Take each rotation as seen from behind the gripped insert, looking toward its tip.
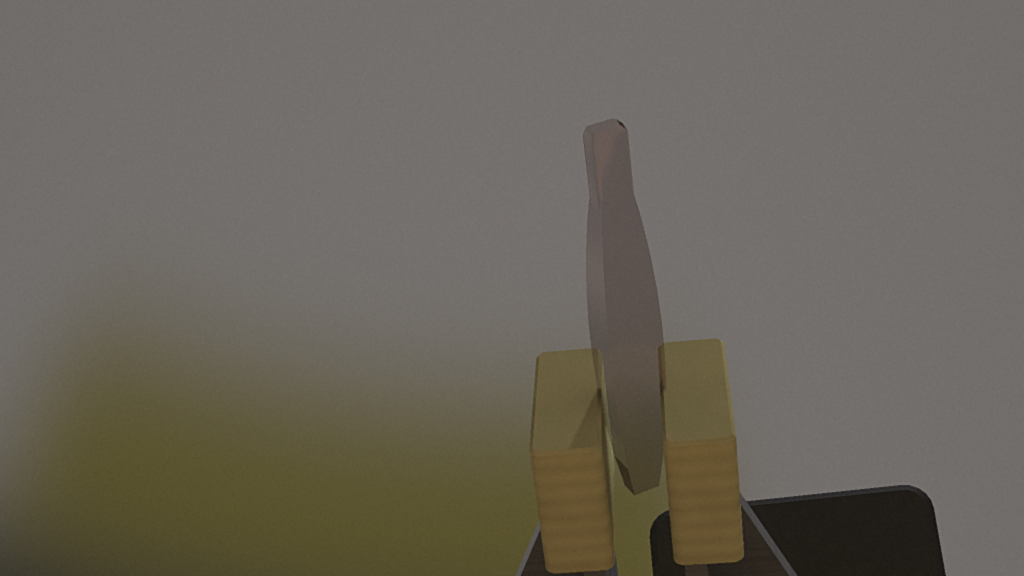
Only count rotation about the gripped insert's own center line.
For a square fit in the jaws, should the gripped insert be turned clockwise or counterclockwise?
Counterclockwise
